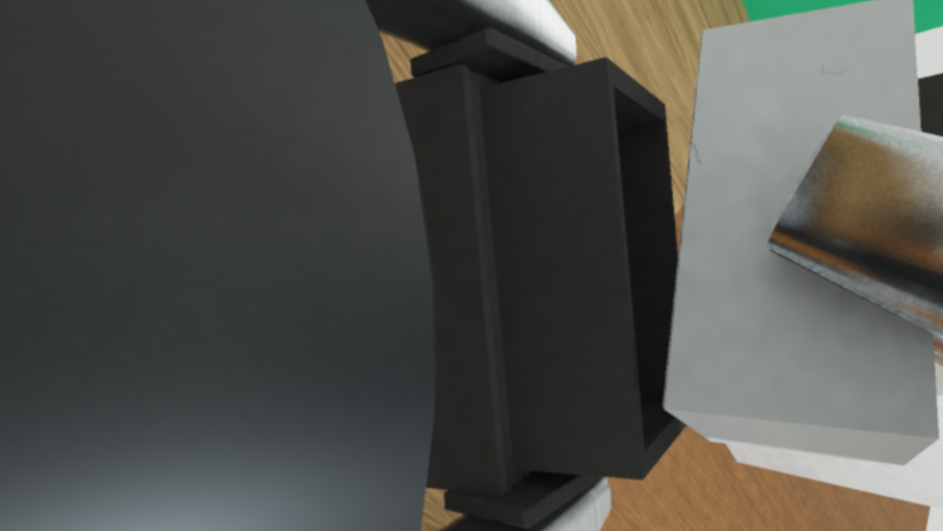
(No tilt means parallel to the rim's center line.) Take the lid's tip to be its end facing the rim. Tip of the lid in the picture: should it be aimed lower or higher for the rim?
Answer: lower
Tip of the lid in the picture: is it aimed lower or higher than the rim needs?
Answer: higher
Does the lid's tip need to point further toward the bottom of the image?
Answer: Yes
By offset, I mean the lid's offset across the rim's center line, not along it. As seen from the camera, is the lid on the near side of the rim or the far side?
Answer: far
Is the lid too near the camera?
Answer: No
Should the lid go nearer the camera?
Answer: Yes
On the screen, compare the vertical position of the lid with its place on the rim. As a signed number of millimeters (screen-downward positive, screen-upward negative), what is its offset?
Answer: -2.4 mm
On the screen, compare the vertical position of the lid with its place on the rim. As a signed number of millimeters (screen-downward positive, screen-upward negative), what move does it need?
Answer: +2.4 mm
